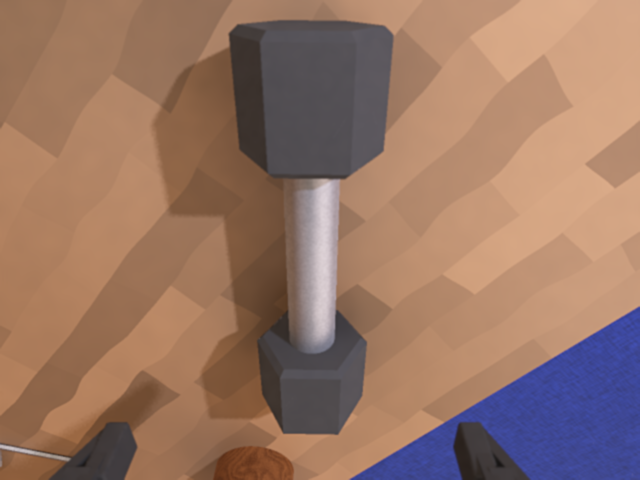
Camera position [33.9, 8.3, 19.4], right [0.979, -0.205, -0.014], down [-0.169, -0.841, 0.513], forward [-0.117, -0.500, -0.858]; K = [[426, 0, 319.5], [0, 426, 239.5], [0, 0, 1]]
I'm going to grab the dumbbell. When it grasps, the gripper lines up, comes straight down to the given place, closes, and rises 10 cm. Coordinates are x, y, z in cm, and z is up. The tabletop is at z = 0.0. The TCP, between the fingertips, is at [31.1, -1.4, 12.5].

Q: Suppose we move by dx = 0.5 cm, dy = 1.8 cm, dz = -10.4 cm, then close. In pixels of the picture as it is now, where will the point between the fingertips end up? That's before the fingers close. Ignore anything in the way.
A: [309, 198]

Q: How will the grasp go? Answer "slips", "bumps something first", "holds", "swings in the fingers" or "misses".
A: swings in the fingers

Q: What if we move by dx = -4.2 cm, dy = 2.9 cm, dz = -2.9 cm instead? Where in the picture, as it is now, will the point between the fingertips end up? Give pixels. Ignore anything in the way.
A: [139, 302]

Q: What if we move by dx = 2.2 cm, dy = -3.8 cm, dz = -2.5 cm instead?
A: [385, 429]

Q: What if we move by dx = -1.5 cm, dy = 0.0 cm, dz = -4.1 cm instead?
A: [260, 331]

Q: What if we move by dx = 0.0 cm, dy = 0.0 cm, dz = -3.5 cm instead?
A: [300, 338]

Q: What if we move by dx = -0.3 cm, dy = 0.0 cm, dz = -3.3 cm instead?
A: [292, 345]

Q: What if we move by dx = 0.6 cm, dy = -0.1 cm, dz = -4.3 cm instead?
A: [319, 323]

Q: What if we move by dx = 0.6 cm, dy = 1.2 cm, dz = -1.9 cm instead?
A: [307, 344]
